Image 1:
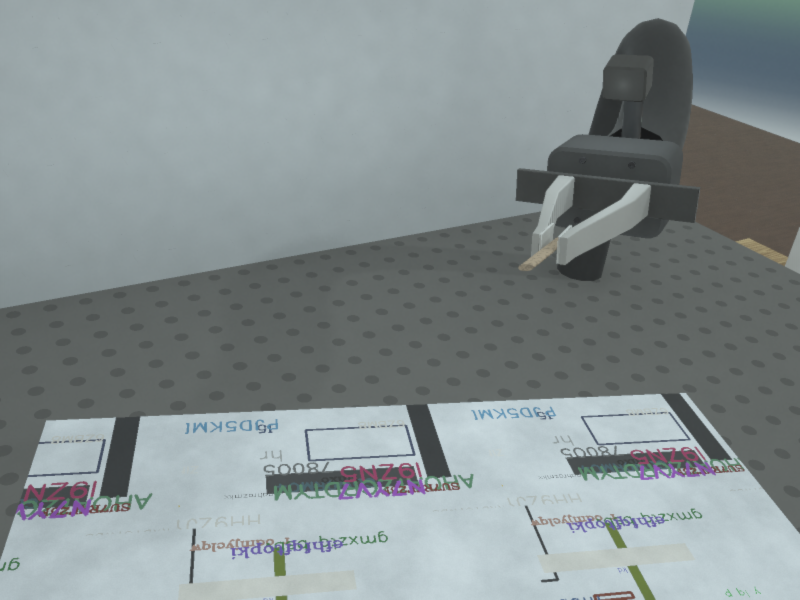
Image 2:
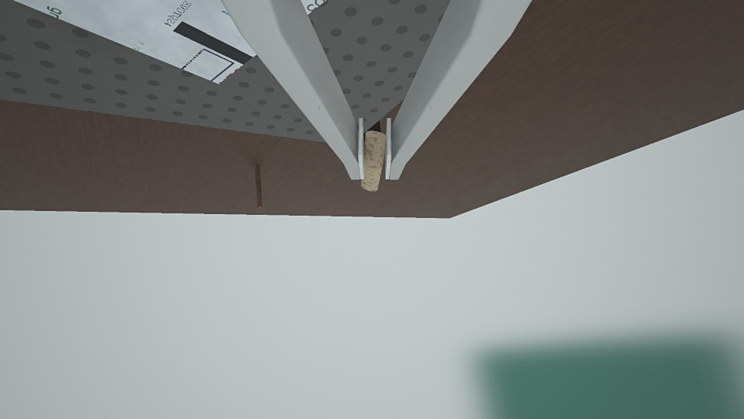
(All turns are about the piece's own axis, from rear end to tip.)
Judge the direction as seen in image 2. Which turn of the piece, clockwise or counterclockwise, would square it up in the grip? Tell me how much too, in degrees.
counterclockwise, 15 deg
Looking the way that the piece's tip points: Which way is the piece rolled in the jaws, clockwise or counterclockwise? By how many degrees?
clockwise, 15 deg
